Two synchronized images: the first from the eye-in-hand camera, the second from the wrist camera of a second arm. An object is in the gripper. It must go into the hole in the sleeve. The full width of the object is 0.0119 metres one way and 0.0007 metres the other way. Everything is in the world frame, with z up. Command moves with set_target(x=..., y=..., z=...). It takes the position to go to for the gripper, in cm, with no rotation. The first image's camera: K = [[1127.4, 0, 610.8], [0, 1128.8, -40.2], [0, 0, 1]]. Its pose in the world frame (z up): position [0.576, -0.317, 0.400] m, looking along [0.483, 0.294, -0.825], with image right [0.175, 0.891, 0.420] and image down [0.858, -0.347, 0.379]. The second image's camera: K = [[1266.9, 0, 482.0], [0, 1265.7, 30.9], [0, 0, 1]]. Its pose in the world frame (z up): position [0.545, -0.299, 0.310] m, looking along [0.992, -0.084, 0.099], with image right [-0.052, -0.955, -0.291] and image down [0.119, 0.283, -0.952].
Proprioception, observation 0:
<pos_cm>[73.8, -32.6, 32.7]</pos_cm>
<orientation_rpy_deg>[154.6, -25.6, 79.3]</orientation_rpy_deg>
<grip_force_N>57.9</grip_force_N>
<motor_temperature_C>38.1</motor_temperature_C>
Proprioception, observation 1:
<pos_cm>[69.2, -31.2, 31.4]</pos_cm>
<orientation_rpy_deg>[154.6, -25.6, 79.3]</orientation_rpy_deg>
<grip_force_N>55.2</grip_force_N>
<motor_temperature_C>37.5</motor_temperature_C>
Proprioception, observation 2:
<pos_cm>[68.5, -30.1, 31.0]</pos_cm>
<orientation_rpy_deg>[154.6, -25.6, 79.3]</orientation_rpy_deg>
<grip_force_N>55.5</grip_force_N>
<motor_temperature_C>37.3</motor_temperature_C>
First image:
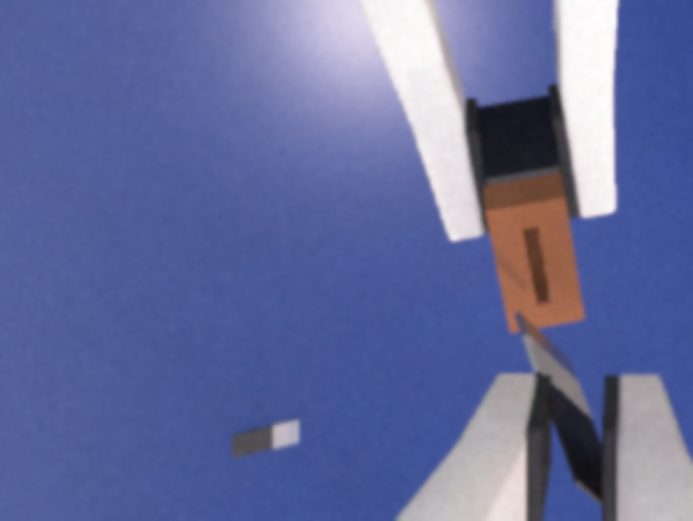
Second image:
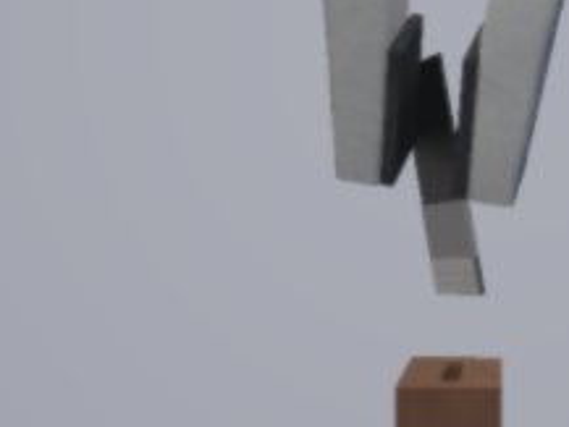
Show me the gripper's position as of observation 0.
[73.8, -32.6, 32.7]
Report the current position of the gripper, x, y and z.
[68.5, -30.1, 31.0]
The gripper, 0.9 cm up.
set_target(x=68.5, y=-30.1, z=31.9)
